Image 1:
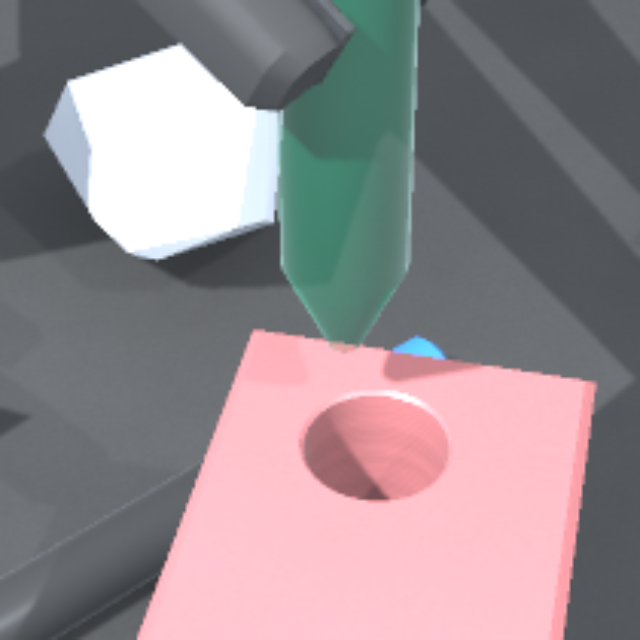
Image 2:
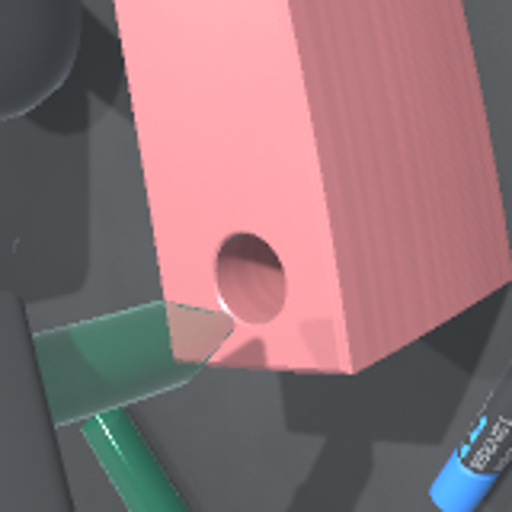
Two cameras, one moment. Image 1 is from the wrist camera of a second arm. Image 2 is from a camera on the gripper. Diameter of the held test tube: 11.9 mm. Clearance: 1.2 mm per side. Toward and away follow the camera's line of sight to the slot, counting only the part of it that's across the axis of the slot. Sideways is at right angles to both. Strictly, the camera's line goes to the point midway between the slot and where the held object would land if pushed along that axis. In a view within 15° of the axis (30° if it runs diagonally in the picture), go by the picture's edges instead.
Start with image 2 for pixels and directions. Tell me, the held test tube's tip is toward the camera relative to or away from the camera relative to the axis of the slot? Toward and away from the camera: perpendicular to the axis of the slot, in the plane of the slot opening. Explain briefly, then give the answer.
Image 2: leading end at (226, 323), slot at (247, 280)
Image 1: leading end at (344, 342), slot at (376, 443)
Let g be the gap along the axis, d the offset away from image 2's camera, and s the offset downward in image 2
s ≈ 4.8 mm
In image 2 it looks 4.5 mm out along the axis: 0.73 g + 0.68 d - 0.01 s = 4.5
In image 1 it looks -3.6 mm across the axis (right is positive): 0.99 d - 0.12 s = -3.6
Solving: g = 9.1 mm, d = -3.1 mm
Answer: Toward
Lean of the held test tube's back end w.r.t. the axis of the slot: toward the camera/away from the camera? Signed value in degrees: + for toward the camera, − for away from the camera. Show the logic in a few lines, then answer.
If it were straight, the held test tube would be seen about 49° from end-on
It's seen about 47° from end-on
Its back end leans 49 - 47 = 2° toward the camera, so its leading end points away from the camera
Answer: 2
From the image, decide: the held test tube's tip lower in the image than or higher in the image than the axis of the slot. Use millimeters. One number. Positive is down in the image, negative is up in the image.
4.8
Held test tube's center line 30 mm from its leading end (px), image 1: (346, 87)
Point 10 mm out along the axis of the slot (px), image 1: (381, 368)
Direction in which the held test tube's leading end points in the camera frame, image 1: [-0.06, 0.77, 0.64]
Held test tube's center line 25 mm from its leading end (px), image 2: (79, 370)
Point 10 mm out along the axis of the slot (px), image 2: (197, 298)
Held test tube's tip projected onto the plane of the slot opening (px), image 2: (272, 305)
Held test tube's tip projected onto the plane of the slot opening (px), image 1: (342, 409)
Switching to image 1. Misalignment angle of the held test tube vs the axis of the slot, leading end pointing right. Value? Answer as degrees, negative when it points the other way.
1
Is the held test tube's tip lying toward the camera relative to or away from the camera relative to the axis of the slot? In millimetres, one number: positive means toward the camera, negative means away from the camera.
-4.5
